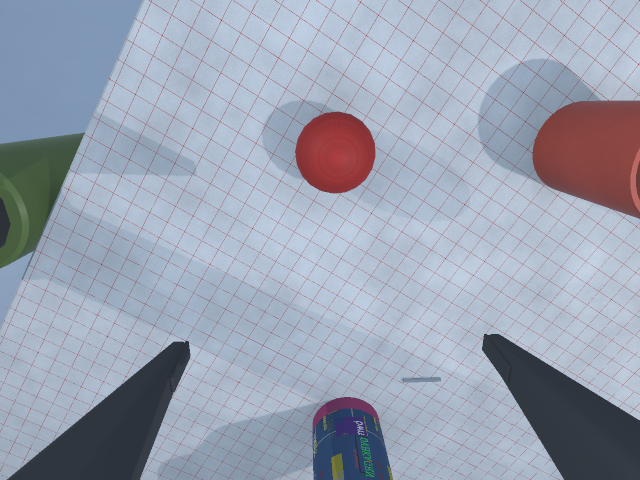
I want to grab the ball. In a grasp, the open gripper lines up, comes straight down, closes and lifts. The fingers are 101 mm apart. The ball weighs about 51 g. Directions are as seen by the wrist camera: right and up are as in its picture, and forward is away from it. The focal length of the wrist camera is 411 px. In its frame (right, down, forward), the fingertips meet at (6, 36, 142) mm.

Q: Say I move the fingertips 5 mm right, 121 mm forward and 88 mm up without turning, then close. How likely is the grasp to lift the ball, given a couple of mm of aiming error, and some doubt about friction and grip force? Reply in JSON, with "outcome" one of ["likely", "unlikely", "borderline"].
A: {"outcome": "unlikely"}
